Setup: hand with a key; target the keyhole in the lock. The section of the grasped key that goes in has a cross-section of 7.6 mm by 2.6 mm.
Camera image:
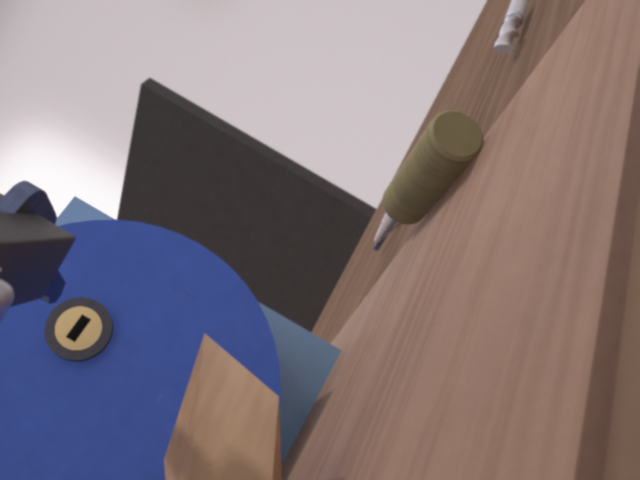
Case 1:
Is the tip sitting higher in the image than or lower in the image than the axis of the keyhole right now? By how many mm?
Lower, 1.1 mm
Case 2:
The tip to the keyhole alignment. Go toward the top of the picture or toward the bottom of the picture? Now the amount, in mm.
Up, 1.1 mm
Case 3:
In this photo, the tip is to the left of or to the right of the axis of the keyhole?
Right
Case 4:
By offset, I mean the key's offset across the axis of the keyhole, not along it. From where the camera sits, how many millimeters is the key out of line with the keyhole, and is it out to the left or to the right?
0.7 mm, to the right
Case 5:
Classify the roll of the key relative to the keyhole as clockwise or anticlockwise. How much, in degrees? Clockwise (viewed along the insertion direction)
0 degrees
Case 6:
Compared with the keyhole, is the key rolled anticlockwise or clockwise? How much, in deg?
0 degrees
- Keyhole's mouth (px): (78, 328)
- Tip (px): (53, 296)
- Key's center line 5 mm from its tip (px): (49, 290)
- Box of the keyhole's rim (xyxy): [65, 314, 91, 342]
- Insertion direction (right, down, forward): [-0.19, 0.34, 0.92]
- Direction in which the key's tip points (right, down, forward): [-0.19, 0.36, 0.91]
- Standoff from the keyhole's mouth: 41.1 mm
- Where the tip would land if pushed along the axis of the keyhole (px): (80, 331)
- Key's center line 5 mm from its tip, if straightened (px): (49, 290)
